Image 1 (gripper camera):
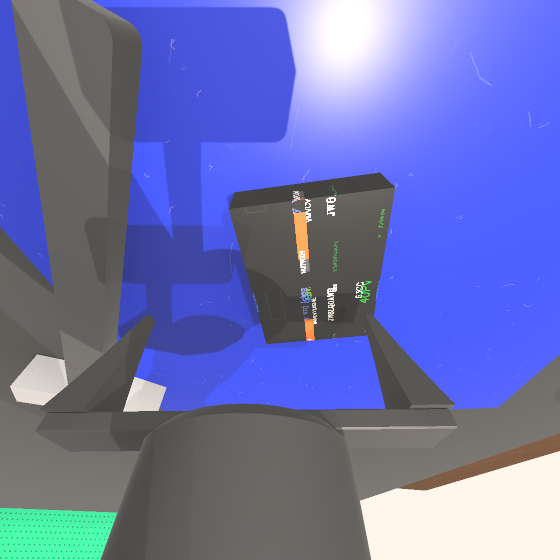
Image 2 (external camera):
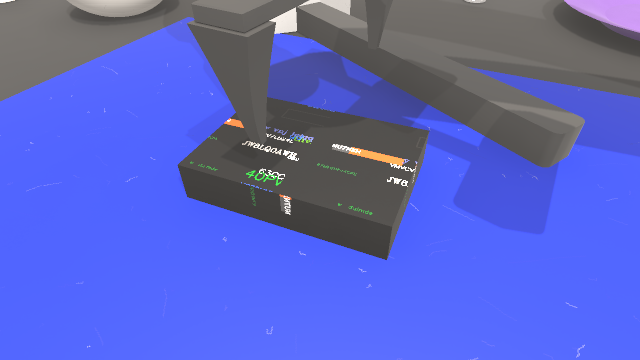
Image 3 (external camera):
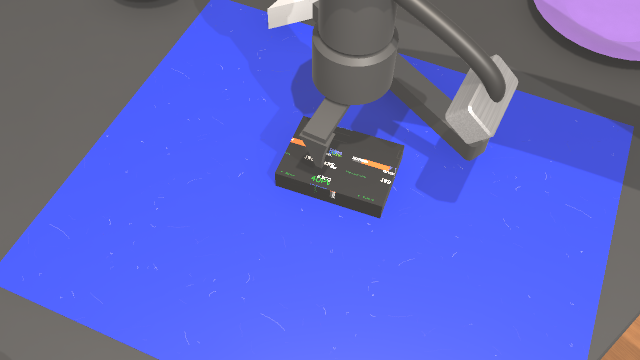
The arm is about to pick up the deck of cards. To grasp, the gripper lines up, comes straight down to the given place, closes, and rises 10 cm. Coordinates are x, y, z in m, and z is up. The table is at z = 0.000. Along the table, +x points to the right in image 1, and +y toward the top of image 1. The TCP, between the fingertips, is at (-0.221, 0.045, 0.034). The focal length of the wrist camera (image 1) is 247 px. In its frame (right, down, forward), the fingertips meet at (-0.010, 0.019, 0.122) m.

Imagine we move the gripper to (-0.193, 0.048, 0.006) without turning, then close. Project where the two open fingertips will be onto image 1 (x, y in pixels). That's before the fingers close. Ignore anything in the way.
(219, 277) and (401, 275)

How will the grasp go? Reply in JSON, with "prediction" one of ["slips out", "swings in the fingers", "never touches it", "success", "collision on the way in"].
{"prediction": "success"}
